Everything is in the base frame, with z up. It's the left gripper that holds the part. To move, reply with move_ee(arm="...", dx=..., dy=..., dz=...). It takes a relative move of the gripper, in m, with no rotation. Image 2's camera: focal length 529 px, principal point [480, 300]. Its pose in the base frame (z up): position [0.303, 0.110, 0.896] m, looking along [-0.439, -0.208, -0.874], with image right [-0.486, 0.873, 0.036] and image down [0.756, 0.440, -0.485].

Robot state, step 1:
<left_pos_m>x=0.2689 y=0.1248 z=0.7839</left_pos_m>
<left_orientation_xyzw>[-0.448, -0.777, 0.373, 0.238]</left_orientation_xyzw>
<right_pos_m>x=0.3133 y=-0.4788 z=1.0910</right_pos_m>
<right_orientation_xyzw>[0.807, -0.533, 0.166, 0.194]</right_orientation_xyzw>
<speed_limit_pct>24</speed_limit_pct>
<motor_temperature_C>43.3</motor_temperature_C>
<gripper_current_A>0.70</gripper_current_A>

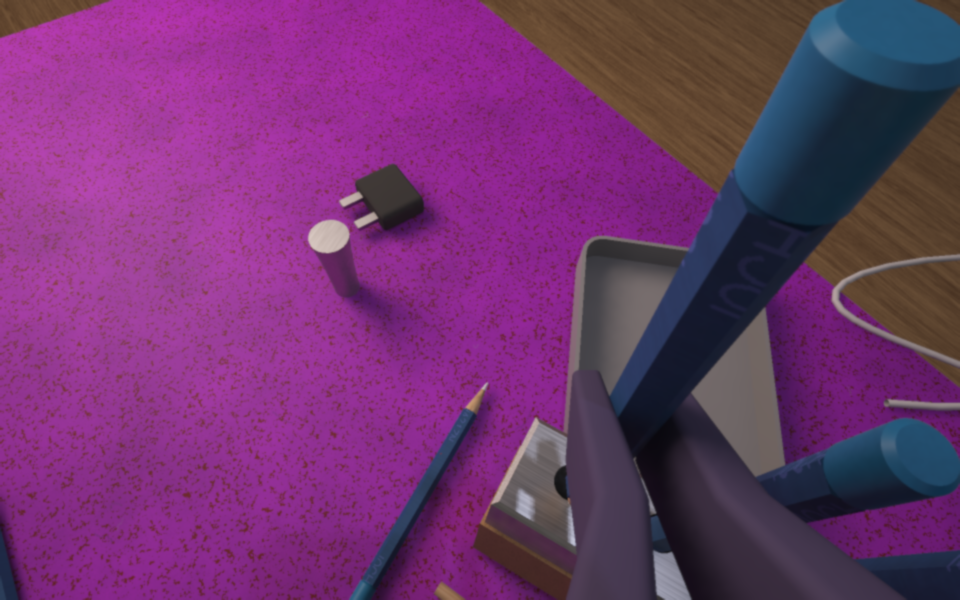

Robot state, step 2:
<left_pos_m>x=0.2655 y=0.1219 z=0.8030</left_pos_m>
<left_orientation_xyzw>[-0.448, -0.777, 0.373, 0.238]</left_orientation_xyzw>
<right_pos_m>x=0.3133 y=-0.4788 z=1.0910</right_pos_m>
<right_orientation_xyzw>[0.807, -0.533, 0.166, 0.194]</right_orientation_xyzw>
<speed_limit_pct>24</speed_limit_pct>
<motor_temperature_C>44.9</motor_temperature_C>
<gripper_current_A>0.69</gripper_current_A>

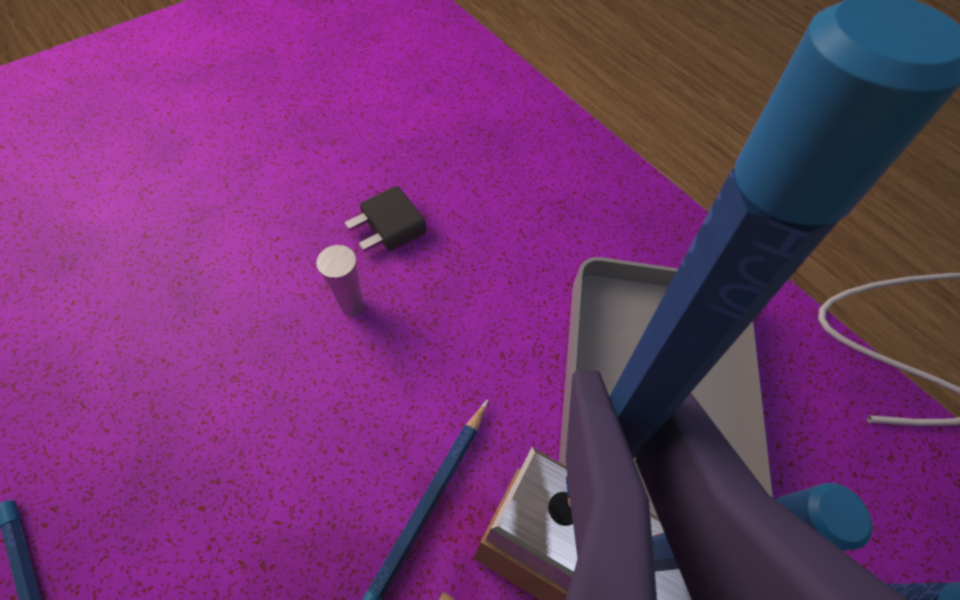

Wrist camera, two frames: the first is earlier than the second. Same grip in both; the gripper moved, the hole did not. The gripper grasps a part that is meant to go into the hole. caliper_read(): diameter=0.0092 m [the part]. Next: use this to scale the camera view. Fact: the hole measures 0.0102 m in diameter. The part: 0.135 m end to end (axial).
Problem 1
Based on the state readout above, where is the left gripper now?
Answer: x=0.2655 y=0.1219 z=0.8030
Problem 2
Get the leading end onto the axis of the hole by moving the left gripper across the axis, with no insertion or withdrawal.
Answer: move_ee(arm="left", dx=-0.0026, dy=0.0009, dz=0.0000)
